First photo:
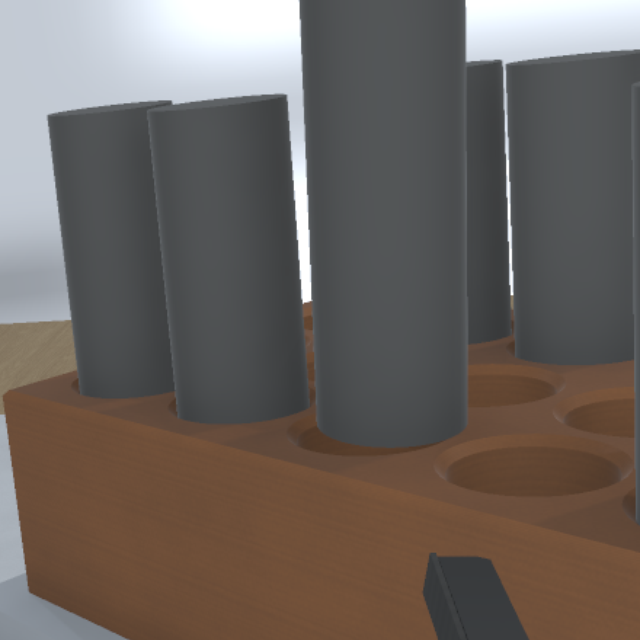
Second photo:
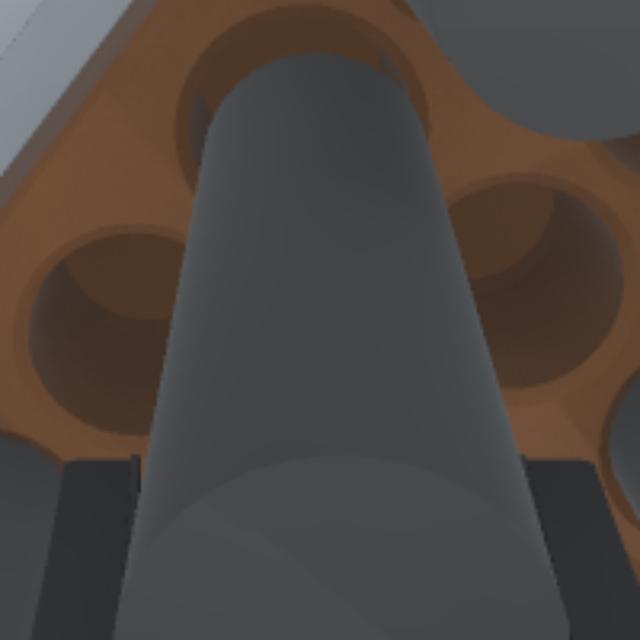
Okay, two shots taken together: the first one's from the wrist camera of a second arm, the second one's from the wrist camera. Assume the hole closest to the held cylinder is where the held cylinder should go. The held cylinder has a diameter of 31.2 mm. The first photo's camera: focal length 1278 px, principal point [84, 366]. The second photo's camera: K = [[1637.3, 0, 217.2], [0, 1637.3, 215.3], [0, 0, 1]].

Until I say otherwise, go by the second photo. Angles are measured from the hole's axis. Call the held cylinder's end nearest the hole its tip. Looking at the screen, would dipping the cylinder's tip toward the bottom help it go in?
Yes

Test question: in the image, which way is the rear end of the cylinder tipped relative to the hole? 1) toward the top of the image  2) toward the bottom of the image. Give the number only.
2

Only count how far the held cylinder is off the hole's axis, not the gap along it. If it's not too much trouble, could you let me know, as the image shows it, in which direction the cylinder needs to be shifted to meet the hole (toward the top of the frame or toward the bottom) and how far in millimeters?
Toward the top of the frame, 4.2 mm

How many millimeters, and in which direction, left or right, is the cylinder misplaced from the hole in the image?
1.9 mm, right

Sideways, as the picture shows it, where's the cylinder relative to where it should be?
Too far right

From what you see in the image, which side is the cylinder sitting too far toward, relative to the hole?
The right

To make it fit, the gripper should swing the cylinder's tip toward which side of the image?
Left
